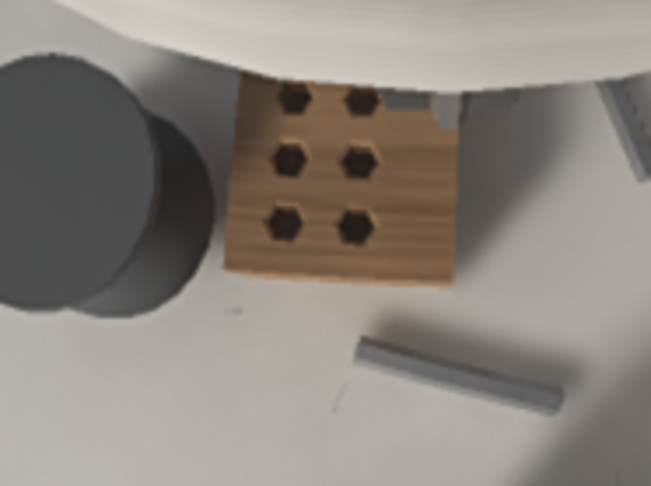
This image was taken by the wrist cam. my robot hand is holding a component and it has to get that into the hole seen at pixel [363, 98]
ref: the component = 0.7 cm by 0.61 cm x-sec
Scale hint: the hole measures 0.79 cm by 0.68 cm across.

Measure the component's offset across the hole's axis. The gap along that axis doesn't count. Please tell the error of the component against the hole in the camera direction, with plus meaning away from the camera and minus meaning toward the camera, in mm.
-7.9 mm
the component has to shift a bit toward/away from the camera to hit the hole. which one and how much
away, 7.9 mm
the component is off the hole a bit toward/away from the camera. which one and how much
toward, 7.9 mm
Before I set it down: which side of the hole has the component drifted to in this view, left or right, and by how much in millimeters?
Right, 17.4 millimeters
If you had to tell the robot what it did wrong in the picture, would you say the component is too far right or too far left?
I'd say it's too far right.
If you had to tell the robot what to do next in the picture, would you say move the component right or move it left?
I'd say move it left.
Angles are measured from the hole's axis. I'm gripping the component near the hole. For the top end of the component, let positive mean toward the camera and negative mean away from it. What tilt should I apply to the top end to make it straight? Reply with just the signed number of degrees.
-6
